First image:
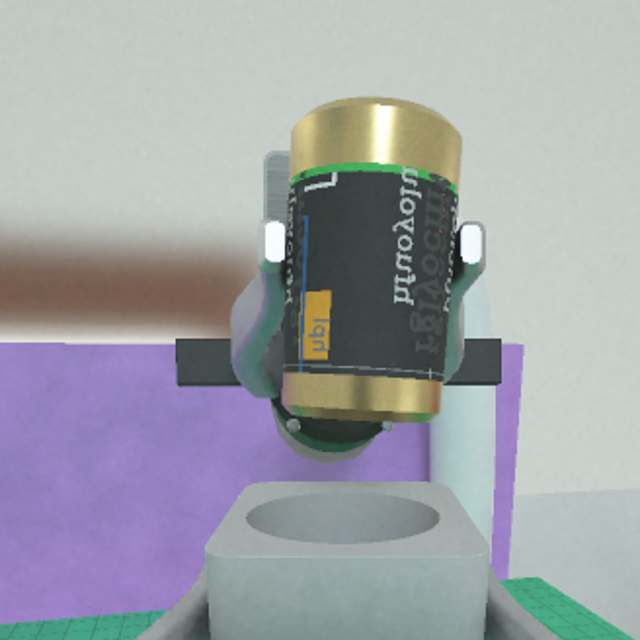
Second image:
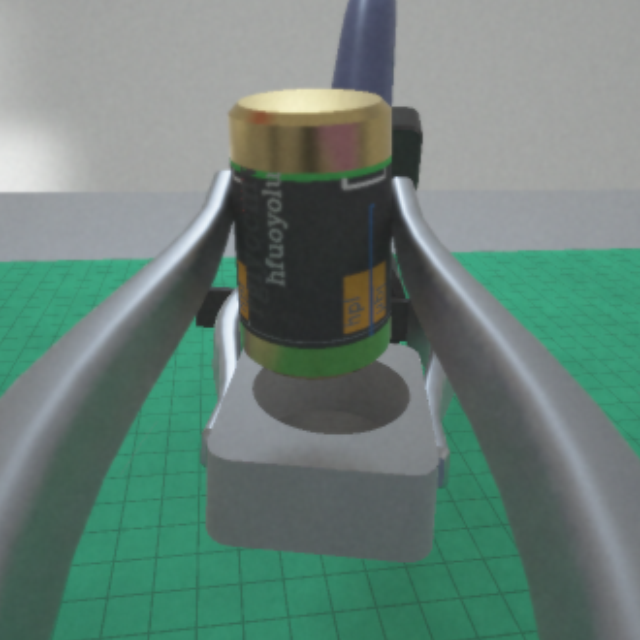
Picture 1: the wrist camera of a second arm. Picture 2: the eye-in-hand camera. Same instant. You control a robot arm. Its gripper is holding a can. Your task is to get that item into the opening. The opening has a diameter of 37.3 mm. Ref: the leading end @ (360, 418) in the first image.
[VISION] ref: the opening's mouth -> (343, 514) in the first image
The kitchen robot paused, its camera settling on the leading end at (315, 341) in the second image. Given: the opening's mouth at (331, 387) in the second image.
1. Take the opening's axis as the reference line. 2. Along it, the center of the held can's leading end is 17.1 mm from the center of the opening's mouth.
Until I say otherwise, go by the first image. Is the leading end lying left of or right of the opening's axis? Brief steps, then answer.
Leading end at (360, 418), opening at (343, 514)
Gap along the axis ≈ 17.1 mm
Pushed straight in, it lands at (360, 499)
Its miss has a component of 16.7 px right
Scale that way ≈ 4.93 px/mm
Offset = 16.7 / 4.93 = 3.4 mm
Answer: right

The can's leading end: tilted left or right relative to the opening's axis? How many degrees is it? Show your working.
Leading end at (360, 418)
50 mm back along its center line: (376, 147)
If it were straight, that would be at (362, 139)
The difference has a component of 14.5 px right
At about 5.42 px/mm, that's 14.5 / 5.42 = 2.7 mm
Its back end leans asin(2.7 / 50) = 3° that way, so its leading end points left
Answer: left, 3°

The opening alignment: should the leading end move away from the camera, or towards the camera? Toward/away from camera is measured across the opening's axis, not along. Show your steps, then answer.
The first image: leading end at (360, 418), opening at (343, 514)
The second image: leading end at (315, 341), opening at (331, 387)
Let g be the gap along the axis, d the offset away from the first image's camera, and s the offset to the right in the first image
s ≈ 3.4 mm
In the first image it looks 19.6 mm out along the axis: 0.96 g + 0.26 d = 19.6
In the second image it looks 9.0 mm out along the axis: 0.87 g - 0.5 d + 0.02 s = 9.0
Solving: g = 17.2 mm, d = 12.0 mm
Answer: towards

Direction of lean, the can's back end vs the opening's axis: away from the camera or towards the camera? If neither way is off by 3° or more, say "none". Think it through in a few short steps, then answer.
If it were straight, the can would be seen about 83° from end-on
It's seen about 88° from end-on
Its back end leans 88 - 83 = 5° away from the camera, so its leading end points towards the camera
Answer: away
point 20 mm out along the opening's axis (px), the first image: (343, 409)
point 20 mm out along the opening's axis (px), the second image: (334, 308)
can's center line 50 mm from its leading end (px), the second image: (309, 113)
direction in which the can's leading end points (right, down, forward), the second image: [0.02, 0.97, 0.24]
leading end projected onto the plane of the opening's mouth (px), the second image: (312, 414)
